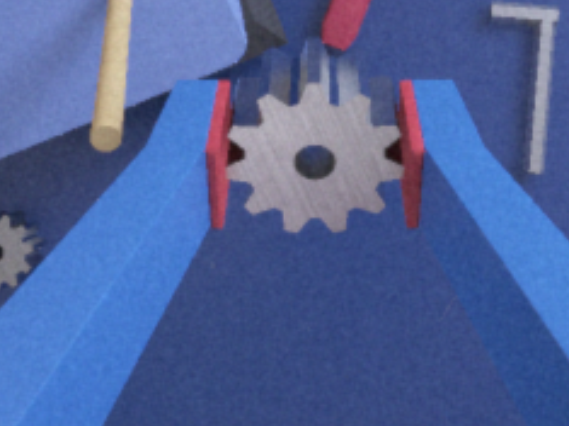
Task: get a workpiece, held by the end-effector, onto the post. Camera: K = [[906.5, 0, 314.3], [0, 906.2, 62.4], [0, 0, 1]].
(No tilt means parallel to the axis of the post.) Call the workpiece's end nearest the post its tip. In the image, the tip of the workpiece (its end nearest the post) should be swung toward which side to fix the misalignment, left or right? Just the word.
left
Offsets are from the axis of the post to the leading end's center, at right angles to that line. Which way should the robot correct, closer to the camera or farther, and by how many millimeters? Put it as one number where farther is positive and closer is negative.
+3.0 mm
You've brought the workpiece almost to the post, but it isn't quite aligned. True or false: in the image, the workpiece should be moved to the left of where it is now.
True
